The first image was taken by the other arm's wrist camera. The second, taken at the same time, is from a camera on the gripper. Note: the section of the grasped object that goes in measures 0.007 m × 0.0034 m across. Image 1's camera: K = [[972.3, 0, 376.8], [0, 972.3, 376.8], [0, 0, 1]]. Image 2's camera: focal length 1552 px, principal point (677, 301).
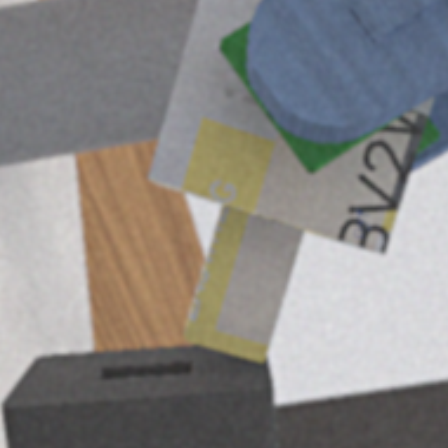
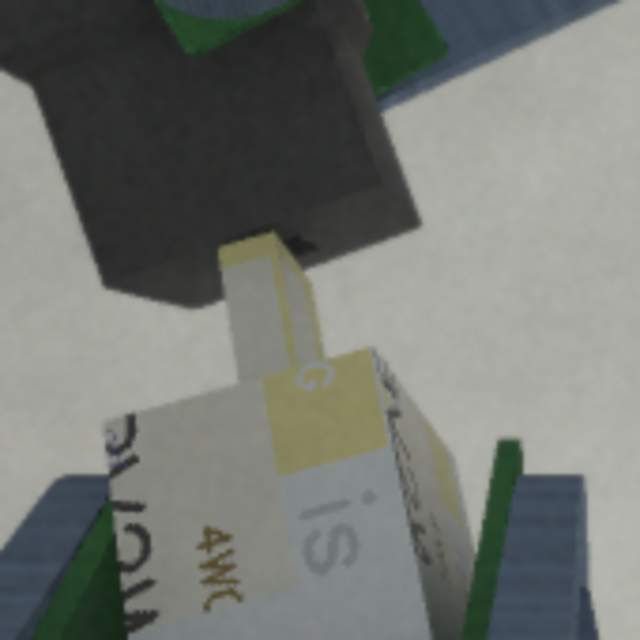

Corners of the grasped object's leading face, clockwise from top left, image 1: (183, 335), (261, 357), (264, 363), (182, 340)
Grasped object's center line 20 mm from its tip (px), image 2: (320, 580)
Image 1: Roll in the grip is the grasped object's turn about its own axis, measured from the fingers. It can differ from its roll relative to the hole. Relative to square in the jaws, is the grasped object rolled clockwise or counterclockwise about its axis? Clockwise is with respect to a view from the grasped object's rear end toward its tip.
Counterclockwise
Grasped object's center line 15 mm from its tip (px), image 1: (274, 178)
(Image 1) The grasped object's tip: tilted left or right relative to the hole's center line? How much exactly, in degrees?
Left, 21°
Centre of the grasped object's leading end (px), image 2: (265, 263)
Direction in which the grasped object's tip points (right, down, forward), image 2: [-0.26, -0.88, 0.41]
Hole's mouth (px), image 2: (279, 253)
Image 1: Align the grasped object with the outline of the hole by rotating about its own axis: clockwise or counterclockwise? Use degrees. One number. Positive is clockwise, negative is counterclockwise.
+1
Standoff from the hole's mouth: 1 mm
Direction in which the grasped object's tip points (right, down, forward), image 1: [-0.30, 0.95, 0.10]
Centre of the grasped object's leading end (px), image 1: (223, 349)
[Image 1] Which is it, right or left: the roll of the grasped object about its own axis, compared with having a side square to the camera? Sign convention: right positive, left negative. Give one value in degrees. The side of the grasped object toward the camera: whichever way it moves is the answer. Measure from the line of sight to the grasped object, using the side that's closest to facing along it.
+4
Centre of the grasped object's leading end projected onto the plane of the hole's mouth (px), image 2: (257, 241)
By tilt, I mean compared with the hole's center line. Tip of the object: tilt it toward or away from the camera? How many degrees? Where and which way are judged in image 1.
Away, 5°
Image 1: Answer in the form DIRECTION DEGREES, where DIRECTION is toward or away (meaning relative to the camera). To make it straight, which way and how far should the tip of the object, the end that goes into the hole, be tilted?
away 5
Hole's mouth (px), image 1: (146, 370)
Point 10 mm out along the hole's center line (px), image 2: (332, 399)
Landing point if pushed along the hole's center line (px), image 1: (224, 365)
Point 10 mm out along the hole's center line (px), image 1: (134, 252)
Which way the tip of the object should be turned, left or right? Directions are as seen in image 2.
It should be turned to the left.
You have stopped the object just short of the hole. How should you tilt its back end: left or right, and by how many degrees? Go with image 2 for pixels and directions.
Right, 9°
